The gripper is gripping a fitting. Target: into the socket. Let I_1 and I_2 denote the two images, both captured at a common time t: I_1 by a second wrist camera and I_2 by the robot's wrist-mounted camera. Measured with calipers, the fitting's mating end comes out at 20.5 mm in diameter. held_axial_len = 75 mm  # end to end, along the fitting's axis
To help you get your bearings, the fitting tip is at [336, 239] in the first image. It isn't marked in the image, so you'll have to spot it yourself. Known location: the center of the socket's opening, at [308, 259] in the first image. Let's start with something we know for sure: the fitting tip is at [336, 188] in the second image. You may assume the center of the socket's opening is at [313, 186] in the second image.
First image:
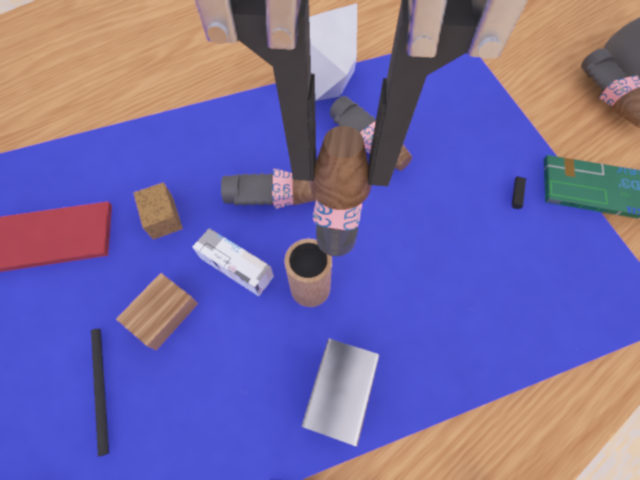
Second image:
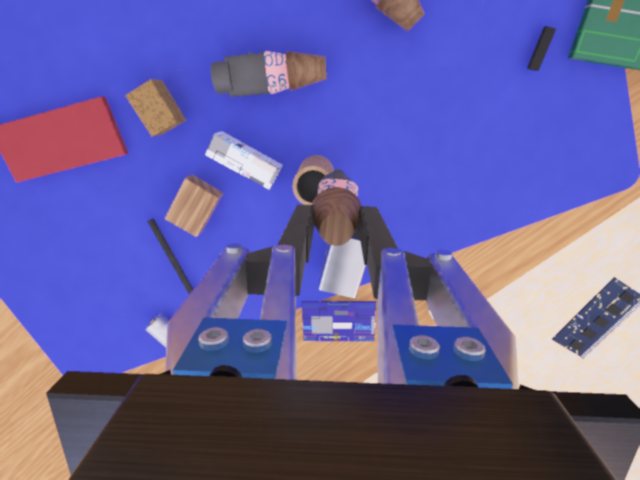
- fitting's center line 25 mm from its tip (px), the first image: [338, 214]
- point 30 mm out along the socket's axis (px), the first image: [306, 235]
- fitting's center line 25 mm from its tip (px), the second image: [336, 199]
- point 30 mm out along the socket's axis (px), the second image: [310, 198]
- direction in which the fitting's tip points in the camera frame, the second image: [0.04, -0.36, 0.93]
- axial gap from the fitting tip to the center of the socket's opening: 21 mm
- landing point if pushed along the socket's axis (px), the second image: [336, 181]
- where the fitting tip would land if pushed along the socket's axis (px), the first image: [334, 255]
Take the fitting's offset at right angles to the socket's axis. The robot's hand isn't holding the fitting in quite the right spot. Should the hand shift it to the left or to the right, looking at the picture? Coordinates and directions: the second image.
It should shift it to the left.
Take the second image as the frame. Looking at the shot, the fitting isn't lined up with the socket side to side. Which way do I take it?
Left
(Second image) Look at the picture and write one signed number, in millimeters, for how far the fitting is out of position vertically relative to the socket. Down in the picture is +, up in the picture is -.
-4 mm
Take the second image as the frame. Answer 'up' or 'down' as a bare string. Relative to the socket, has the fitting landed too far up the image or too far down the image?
up
